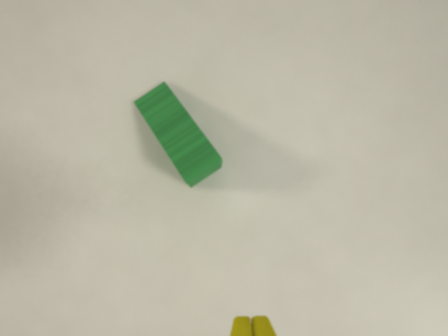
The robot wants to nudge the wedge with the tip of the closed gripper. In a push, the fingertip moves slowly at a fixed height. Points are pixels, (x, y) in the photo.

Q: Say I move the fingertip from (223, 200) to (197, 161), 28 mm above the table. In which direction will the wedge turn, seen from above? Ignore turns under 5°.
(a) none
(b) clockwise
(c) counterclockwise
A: a

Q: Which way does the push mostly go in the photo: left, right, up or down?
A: up
